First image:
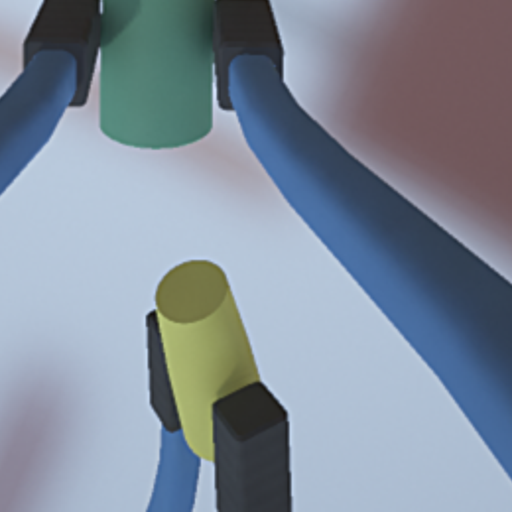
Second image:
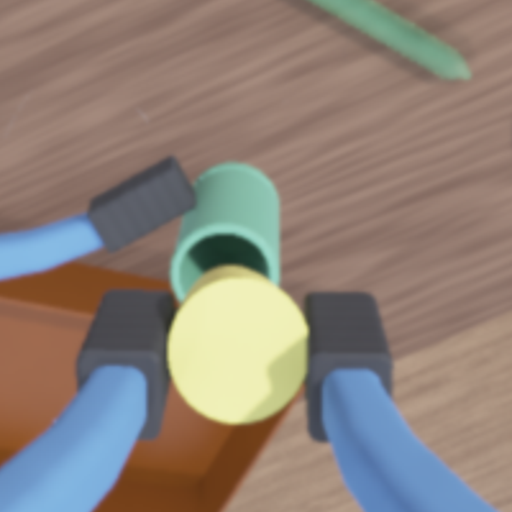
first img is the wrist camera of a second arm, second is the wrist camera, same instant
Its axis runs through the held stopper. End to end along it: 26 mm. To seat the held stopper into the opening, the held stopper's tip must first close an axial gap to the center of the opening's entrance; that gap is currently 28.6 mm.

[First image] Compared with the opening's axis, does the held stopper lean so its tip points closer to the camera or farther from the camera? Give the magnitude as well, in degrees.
closer, 13 degrees

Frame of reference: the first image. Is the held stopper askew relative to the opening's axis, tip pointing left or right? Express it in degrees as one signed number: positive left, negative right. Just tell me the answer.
14

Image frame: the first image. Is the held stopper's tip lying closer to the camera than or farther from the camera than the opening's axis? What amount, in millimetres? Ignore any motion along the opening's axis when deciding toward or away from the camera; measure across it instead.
farther, 6 mm

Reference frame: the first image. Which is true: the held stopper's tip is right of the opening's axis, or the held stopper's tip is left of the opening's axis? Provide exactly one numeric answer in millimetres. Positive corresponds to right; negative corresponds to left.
6

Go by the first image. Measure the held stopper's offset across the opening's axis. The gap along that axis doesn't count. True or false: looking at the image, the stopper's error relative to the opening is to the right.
True
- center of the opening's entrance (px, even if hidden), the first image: [155, 125]
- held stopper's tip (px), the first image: [191, 290]
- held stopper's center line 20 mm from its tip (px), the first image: [218, 387]
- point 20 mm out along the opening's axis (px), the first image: [153, 255]
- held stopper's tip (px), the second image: [229, 313]
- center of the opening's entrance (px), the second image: [224, 275]
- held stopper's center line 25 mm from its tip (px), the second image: [238, 348]
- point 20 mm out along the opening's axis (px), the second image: [217, 336]
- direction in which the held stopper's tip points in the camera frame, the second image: [-0.06, 0.11, 0.99]
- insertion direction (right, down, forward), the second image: [0.02, -0.21, 0.98]
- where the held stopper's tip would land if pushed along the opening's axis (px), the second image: [238, 229]
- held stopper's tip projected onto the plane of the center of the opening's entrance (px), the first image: [194, 111]

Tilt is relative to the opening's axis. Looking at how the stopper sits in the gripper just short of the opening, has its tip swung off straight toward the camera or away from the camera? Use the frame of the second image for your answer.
Its tip has swung 19° away from the camera.

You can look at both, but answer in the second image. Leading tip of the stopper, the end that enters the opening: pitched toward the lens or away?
Away

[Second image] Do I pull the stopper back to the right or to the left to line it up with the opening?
left
